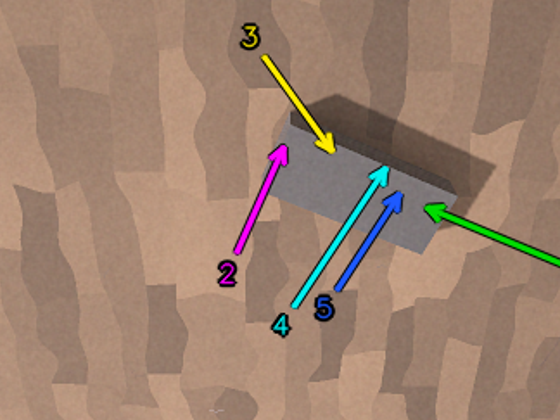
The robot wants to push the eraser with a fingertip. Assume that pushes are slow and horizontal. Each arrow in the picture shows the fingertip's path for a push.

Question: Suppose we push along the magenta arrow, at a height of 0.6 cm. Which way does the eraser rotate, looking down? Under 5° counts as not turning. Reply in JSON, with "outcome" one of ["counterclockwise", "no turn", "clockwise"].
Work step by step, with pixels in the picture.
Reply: The push goes from (237, 251) to (283, 147).
In the picture, it goes mostly up.
The center of mass is at (358, 185).
The push's line passes left of the center of mass.
Pushing up, left of the center of mass, turns it clockwise.
Answer: {"outcome": "clockwise"}
